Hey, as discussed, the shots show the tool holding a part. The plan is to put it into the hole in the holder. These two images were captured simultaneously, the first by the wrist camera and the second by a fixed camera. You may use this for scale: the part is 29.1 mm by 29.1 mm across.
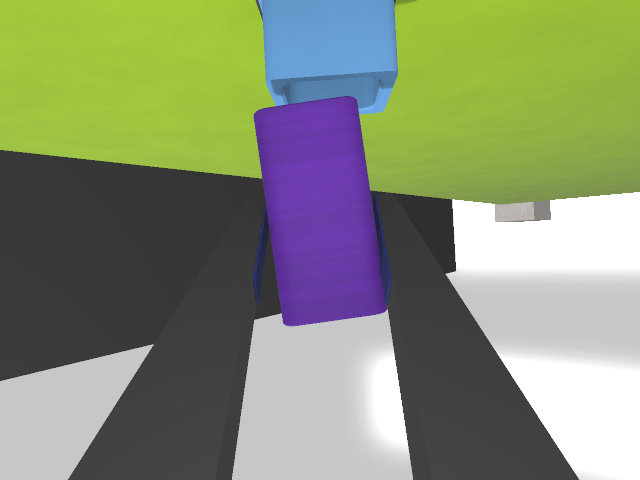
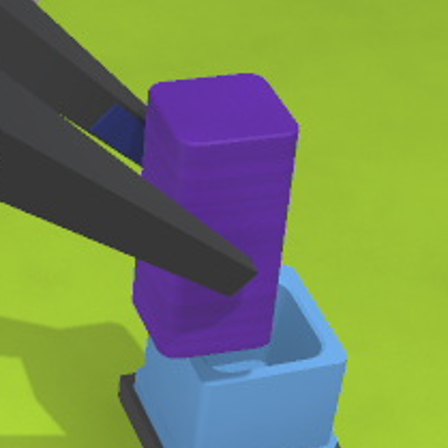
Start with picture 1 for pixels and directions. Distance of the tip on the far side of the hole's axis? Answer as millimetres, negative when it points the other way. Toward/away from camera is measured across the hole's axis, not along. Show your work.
Picture 1: tip at (305, 117), hole at (331, 98)
Picture 2: tip at (200, 320), hole at (249, 323)
Let g be the gap along the axis, d the offset away from picture 1's camera, and s the offset to the right in picture 1
s ≈ -8.7 mm
In picture 1 it looks 4.9 mm out along the axis: 0.94 g + 0.33 d + 0.01 s = 4.9
In picture 2 it looks -12.0 mm across the axis (right is positive): 0.89 d - 0.45 s = -12.0
Solving: g = 11.6 mm, d = -17.9 mm
=> -17.9
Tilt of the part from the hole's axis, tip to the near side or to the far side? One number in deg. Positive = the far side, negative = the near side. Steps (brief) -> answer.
If it were straight, the part would be seen about 73° from end-on
It's seen about 73° from end-on
Its tail end leans 73 - 73 = 0°
=> 0
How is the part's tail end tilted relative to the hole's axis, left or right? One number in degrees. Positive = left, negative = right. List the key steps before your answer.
Tip at (305, 117)
50 mm back along its center line: (329, 281)
If it were straight, that would be at (314, 282)
The difference has a component of 15.2 px right
At about 3.32 px/mm, that's 15.2 / 3.32 = 4.6 mm
Its tail end leans asin(4.6 / 50) = 5° that way, so its tip points left
=> -5
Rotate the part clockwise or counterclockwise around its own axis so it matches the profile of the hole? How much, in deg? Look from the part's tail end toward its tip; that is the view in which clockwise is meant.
Counterclockwise, 3 degrees
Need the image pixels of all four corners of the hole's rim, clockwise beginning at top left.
(280, 84), (383, 77), (373, 109), (291, 115)
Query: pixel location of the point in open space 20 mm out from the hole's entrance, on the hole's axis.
(334, 156)
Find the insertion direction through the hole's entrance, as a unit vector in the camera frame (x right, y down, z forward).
[-0.05, -1.00, 0.01]
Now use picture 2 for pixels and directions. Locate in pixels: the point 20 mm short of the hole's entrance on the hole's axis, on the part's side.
(259, 261)
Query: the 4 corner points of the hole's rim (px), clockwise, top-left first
(170, 294), (282, 276), (329, 352), (214, 373)
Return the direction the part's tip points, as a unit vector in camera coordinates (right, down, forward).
[-0.03, 0.74, 0.67]
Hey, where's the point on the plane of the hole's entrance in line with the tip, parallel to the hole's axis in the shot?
(195, 355)
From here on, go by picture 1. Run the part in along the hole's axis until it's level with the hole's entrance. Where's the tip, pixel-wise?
(304, 80)
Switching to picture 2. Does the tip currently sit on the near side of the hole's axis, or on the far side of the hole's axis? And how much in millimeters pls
Near side, 15.5 mm
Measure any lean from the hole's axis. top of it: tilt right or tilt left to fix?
right
